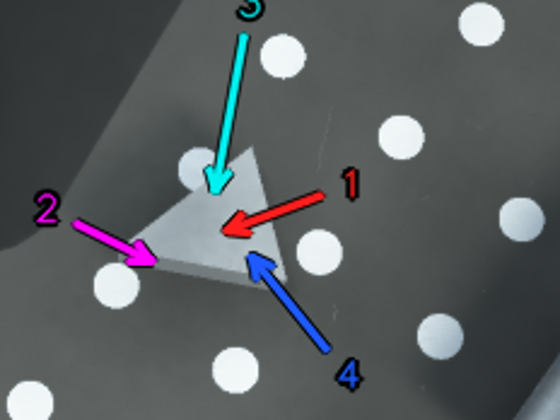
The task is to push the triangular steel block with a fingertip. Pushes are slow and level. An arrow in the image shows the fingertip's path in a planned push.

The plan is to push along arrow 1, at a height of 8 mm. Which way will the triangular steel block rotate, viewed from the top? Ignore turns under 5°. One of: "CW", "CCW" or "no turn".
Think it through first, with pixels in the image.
The push goes from [320, 195] to [226, 230].
In the image, it goes mostly left.
The center of mass is at [216, 232].
The push's line passes through the center of mass.
Pushing left, through the center of mass, slides it with almost no turn.
Answer: no turn
